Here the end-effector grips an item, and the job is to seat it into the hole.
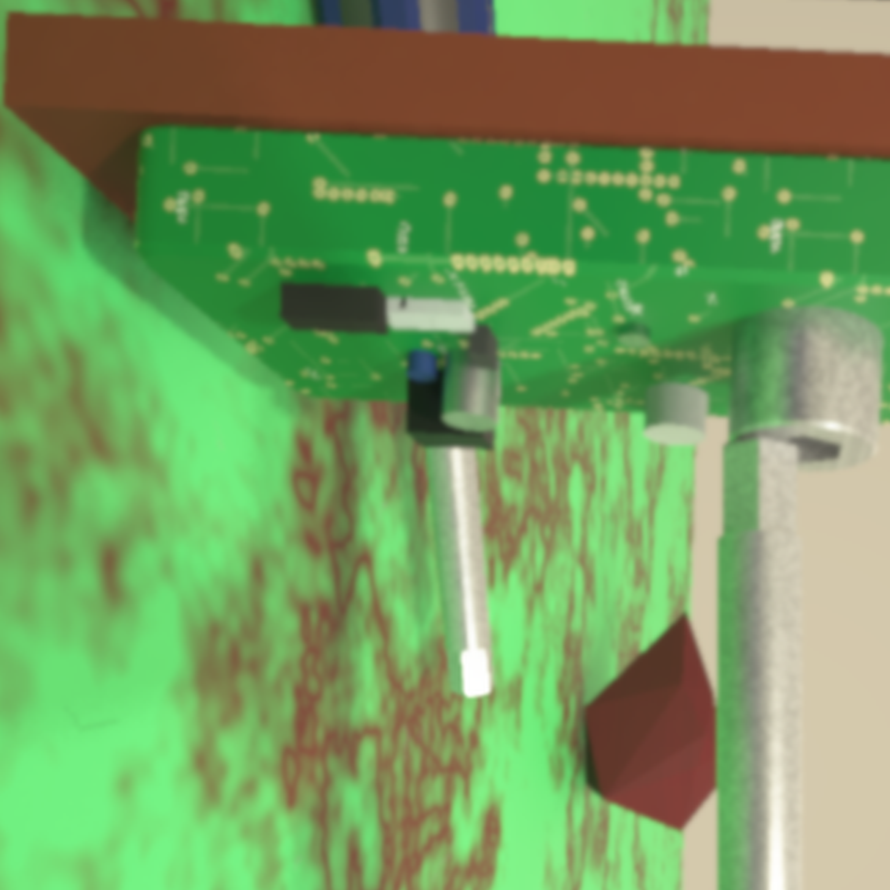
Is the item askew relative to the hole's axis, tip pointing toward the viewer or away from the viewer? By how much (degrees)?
0°
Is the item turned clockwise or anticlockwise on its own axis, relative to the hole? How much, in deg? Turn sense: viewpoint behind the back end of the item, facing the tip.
0°
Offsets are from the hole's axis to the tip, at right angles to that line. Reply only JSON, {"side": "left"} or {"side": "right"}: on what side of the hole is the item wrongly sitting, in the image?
{"side": "left"}
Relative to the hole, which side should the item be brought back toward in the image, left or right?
Right
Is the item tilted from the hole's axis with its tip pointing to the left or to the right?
left
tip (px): (759, 447)
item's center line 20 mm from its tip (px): (759, 632)
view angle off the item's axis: 72°
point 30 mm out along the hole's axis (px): (790, 724)
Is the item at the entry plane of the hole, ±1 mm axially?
yes
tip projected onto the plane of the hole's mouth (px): (759, 444)
